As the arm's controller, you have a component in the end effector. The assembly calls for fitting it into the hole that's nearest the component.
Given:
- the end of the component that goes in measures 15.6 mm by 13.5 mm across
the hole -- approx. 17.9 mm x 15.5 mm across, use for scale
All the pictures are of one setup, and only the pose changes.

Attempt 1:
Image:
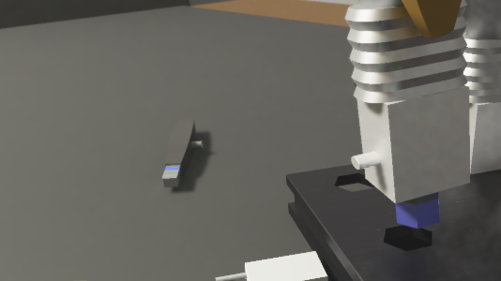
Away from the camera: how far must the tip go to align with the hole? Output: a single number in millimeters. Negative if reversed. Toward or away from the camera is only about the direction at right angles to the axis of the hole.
-1

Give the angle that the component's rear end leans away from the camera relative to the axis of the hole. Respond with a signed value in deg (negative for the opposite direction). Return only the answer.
0

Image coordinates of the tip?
(418, 217)

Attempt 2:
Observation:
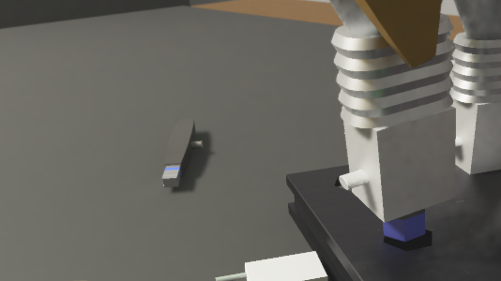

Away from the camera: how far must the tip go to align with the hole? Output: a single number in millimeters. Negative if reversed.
-3

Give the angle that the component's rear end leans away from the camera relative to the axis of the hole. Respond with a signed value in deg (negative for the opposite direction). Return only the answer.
-5

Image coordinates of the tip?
(404, 228)

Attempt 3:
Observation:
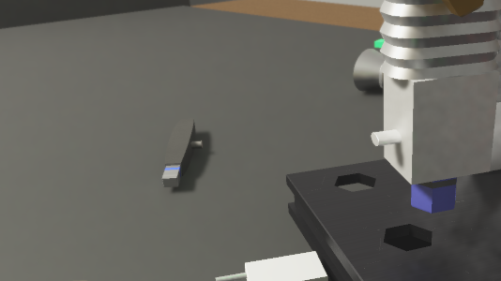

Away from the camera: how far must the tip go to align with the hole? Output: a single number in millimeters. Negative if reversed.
-2

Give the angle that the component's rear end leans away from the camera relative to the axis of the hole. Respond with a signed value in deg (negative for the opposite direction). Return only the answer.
-1

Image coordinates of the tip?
(433, 202)

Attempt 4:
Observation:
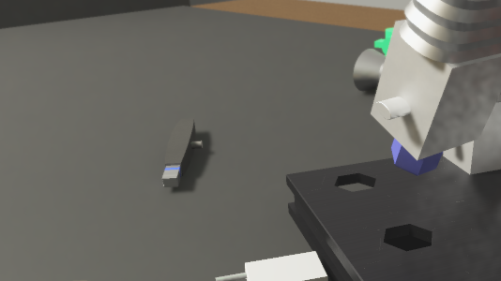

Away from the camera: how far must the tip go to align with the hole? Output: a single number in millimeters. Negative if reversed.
-5

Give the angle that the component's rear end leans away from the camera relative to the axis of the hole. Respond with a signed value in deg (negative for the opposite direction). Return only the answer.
-17

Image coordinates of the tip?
(413, 159)

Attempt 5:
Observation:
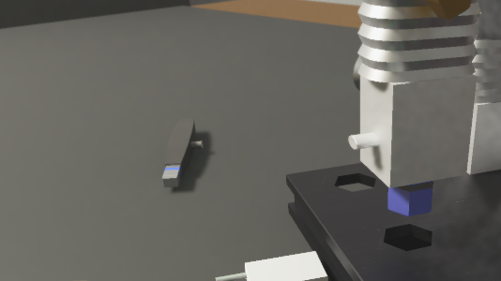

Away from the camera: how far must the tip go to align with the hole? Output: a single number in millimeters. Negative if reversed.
0

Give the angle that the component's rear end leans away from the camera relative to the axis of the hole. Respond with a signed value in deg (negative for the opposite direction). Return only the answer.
0

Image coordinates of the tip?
(409, 205)

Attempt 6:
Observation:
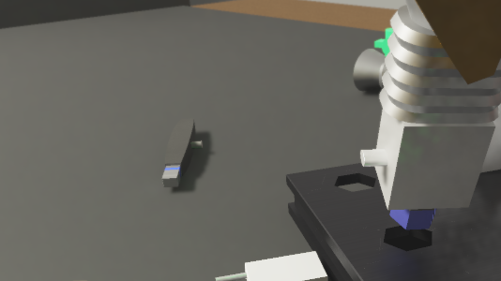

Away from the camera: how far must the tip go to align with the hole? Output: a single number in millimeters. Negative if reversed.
-3

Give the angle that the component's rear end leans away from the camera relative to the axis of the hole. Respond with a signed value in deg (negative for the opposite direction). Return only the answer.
-14

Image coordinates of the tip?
(412, 215)

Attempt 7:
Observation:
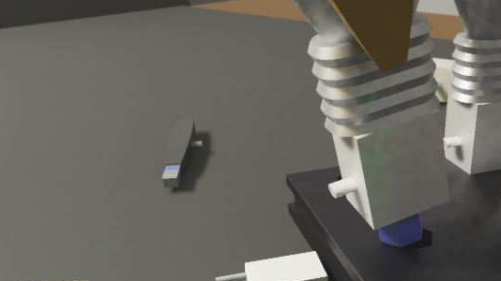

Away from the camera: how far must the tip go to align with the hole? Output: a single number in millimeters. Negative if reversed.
1

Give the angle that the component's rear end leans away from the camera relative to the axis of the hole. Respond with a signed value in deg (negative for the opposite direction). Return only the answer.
-6

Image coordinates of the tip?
(401, 233)

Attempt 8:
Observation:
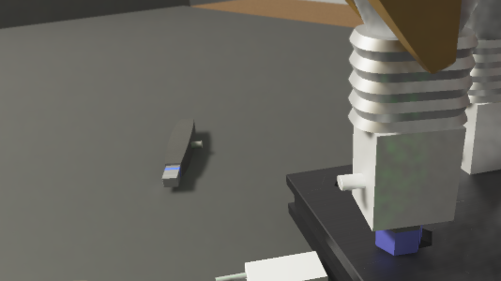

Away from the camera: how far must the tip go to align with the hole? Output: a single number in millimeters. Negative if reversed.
5

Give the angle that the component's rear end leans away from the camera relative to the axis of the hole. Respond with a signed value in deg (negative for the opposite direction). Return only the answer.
-3

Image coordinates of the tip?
(398, 242)
